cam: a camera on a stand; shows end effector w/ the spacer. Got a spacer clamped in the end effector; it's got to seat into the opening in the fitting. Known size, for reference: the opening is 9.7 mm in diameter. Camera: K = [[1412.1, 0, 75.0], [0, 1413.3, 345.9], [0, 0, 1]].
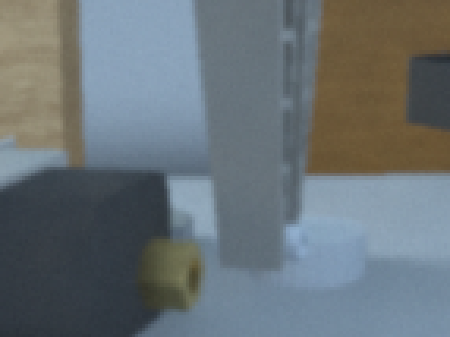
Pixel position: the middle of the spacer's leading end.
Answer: (221, 239)
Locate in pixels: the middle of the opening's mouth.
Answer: (193, 276)
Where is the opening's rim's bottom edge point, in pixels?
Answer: (192, 295)
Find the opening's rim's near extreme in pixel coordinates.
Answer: (187, 276)
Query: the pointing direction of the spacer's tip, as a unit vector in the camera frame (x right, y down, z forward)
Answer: [-0.92, -0.08, 0.39]
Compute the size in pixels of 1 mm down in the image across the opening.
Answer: 3.9
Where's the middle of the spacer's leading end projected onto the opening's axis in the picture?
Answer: (222, 279)
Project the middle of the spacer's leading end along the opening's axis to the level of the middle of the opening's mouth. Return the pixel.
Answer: (192, 237)
